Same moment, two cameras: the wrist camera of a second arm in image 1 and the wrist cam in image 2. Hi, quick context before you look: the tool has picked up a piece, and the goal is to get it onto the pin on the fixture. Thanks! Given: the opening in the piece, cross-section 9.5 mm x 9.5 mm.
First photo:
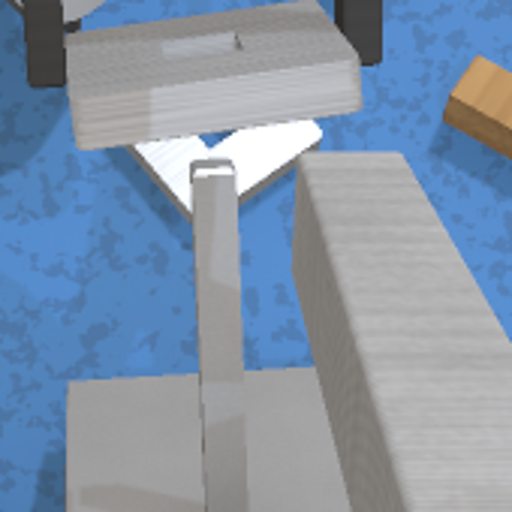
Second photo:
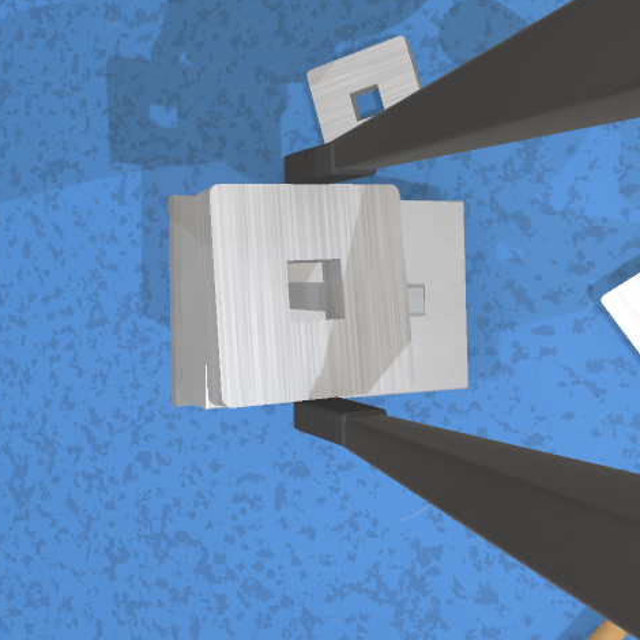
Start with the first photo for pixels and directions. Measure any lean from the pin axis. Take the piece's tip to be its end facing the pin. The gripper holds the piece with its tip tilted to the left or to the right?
The tip is tilted to the right.
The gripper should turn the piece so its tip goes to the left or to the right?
So the tip goes to the left.
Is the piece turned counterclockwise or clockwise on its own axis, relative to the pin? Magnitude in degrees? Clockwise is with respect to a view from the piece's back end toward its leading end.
counterclockwise, 1°
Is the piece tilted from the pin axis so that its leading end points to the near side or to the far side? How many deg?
far side, 1°
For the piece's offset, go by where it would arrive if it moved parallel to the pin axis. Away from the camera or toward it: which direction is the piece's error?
Toward the camera.
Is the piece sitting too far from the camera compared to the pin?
No
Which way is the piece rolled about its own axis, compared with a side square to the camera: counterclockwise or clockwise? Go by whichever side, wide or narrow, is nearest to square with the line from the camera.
counterclockwise
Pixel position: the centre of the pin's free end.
[212, 163]
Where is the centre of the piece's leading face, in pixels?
[206, 95]
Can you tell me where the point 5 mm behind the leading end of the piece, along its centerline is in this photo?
[202, 56]
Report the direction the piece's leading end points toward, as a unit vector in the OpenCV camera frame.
[0.14, 0.93, 0.33]
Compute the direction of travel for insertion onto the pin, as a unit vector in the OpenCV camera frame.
[0.06, 0.94, 0.33]
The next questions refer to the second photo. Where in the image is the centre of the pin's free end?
[413, 300]
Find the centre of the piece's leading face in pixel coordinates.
[298, 292]
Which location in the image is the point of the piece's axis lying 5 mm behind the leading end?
[311, 290]
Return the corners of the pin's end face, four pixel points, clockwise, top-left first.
[402, 288], [423, 288], [424, 312], [403, 313]
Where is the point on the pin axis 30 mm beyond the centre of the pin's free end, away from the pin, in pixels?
[515, 304]
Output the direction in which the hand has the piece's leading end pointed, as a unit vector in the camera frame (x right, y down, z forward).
[-0.38, 0.12, 0.92]
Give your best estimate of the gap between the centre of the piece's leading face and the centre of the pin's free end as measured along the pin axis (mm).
19.9 mm
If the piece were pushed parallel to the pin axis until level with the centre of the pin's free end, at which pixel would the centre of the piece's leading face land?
[249, 290]
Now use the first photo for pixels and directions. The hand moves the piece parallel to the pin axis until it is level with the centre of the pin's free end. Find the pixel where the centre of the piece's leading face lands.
[212, 245]
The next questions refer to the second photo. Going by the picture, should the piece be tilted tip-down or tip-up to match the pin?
tip-up
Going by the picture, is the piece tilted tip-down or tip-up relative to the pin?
tip-down
